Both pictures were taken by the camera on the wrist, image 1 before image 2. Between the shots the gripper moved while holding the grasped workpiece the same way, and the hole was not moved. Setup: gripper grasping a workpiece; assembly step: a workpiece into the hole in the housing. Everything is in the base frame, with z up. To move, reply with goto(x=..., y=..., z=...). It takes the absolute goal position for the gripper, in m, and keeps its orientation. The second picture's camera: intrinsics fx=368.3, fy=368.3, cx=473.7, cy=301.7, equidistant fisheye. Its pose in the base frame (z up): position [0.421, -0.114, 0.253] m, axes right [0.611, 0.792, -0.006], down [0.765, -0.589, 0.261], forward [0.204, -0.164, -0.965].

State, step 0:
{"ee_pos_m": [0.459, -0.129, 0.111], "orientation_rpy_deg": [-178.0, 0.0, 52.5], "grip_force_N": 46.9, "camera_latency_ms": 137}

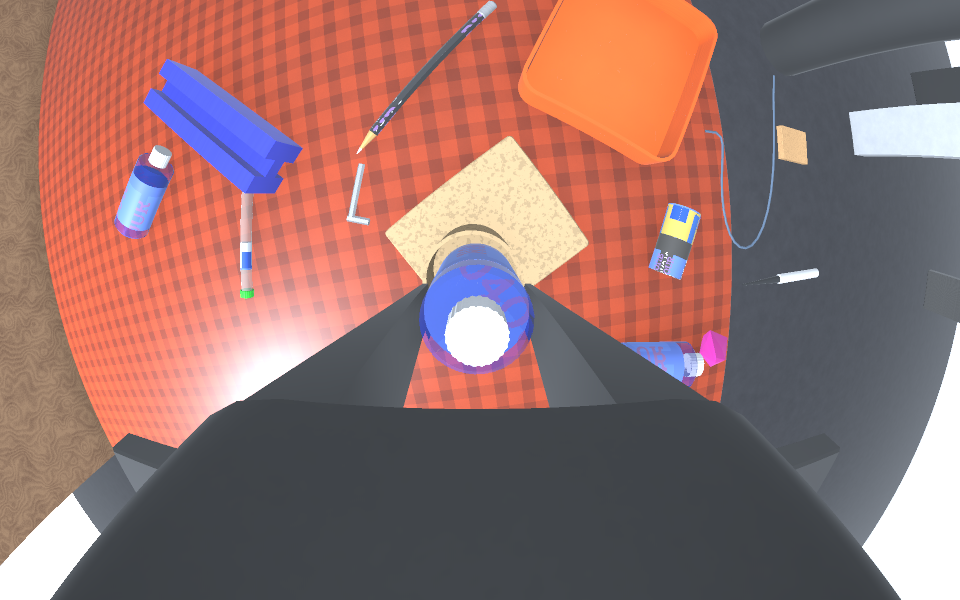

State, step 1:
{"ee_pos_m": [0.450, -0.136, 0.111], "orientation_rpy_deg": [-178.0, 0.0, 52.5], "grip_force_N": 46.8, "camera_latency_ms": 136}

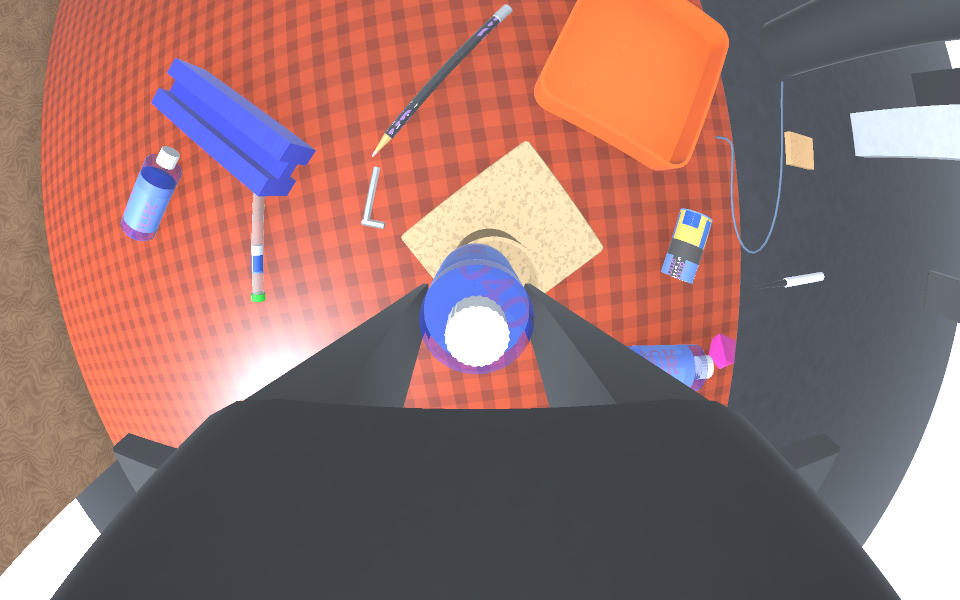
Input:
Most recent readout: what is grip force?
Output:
46.8 N

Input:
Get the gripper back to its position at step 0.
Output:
goto(x=0.459, y=-0.129, z=0.111)
